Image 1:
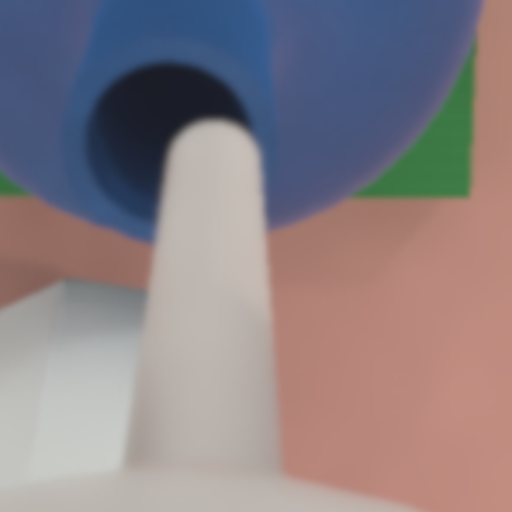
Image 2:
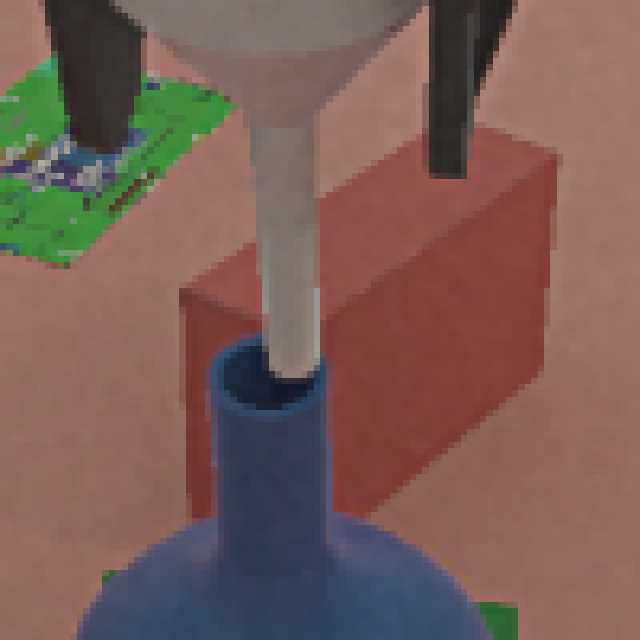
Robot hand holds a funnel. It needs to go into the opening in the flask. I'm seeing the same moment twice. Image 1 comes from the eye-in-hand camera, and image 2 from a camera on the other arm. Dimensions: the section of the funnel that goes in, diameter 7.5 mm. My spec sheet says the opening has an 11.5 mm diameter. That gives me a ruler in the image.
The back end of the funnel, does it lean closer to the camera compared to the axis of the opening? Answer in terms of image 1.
no
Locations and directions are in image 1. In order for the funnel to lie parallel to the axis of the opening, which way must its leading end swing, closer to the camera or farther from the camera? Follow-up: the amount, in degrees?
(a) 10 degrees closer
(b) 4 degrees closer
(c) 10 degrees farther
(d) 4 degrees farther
d
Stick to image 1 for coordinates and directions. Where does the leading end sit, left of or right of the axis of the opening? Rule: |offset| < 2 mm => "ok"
right
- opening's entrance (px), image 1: (169,143)
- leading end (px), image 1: (214,164)
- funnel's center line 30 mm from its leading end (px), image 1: (204,416)
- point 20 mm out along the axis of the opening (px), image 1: (155,259)
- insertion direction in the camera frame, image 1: [0.02, -0.25, 0.97]
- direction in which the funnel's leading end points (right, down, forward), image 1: [0.02, -0.32, 0.95]
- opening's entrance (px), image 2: (268,375)
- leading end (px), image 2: (293,359)
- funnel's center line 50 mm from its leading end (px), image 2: (278,26)
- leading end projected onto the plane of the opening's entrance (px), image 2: (294,379)
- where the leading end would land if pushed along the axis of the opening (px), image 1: (214,148)
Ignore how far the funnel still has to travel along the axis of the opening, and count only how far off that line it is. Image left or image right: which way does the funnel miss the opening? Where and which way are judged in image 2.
Image right
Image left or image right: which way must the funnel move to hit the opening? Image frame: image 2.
Image left
